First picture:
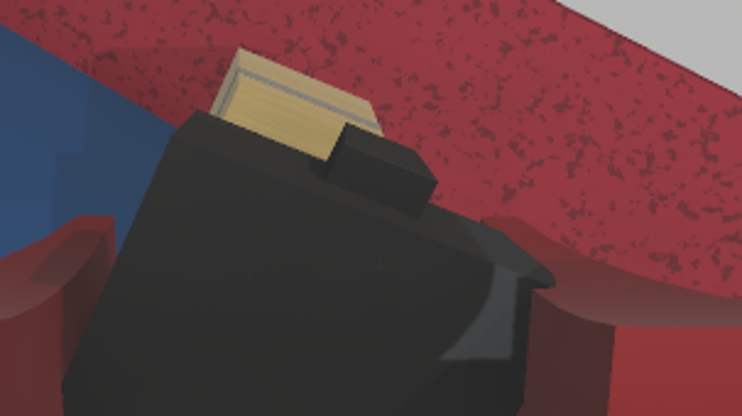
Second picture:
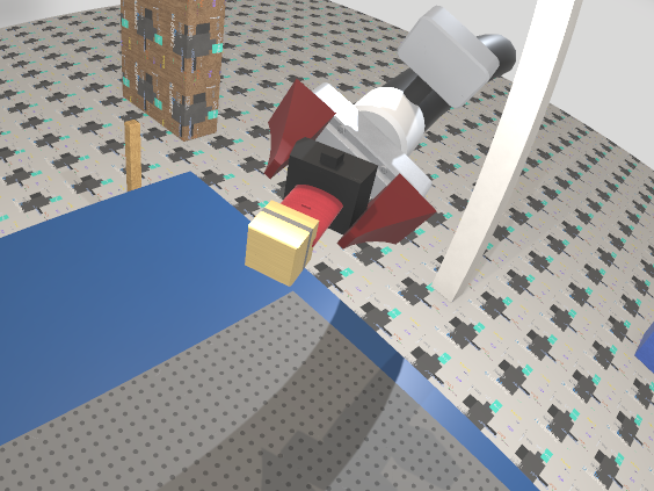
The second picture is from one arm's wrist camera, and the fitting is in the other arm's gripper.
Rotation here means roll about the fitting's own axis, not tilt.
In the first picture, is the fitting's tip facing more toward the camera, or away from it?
Away
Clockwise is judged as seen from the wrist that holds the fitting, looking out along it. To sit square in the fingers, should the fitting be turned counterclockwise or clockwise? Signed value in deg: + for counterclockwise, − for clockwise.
24
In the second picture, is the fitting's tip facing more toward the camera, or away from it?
Toward
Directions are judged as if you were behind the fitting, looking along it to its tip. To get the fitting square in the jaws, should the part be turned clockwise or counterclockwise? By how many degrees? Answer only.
Counterclockwise, 24 deg
